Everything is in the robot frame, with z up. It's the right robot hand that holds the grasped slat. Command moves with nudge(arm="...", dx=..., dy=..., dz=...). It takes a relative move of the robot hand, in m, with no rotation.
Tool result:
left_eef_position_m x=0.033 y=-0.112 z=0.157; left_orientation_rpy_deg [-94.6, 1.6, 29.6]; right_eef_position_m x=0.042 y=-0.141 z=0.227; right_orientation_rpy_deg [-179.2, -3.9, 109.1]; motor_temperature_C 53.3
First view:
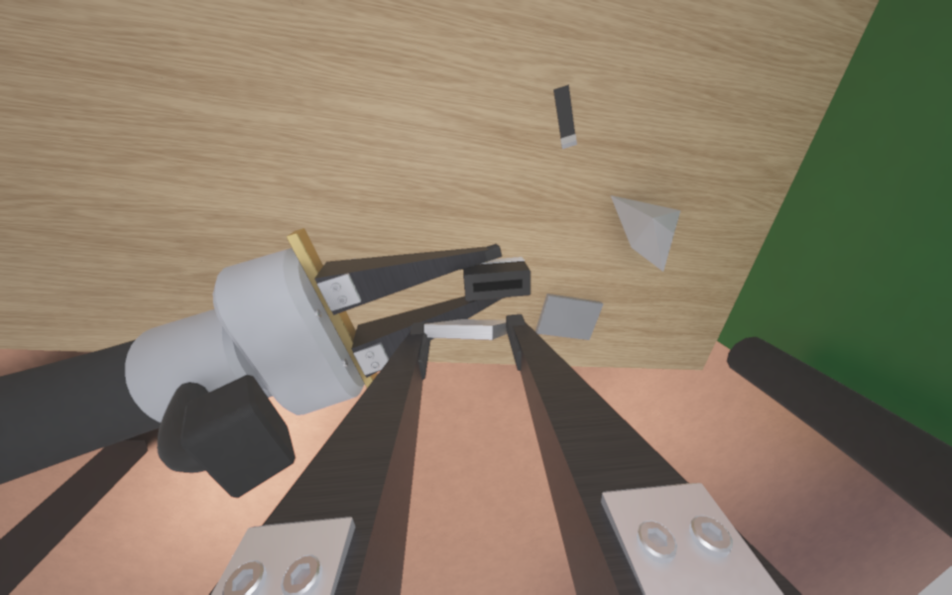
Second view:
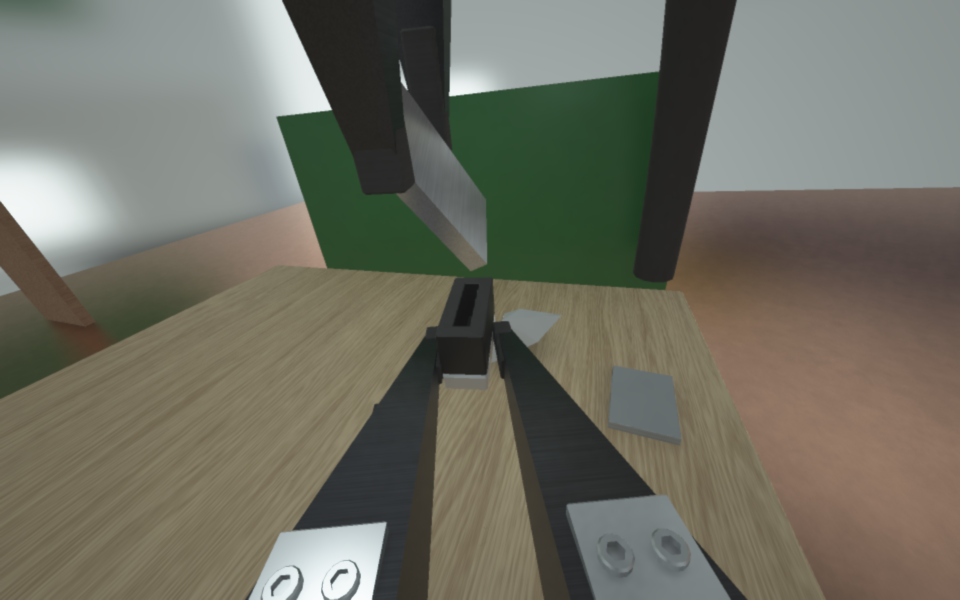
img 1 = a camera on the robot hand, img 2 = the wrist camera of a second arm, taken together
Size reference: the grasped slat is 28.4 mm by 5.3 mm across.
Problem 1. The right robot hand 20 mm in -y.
nudge(arm="right", dx=0.000, dy=-0.020, dz=0.000)
